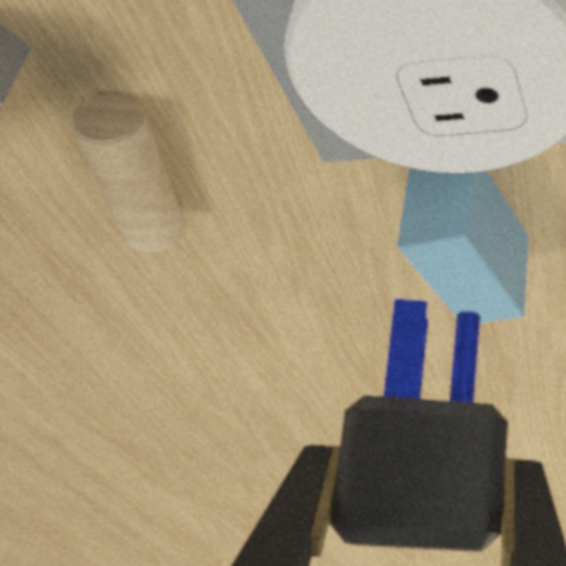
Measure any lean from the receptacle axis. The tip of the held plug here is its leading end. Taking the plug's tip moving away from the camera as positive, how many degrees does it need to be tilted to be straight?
14.9°
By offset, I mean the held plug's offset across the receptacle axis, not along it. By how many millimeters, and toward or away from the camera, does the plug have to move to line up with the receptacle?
7.3 mm away from the camera.
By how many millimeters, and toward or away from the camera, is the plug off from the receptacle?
7.3 mm toward the camera.
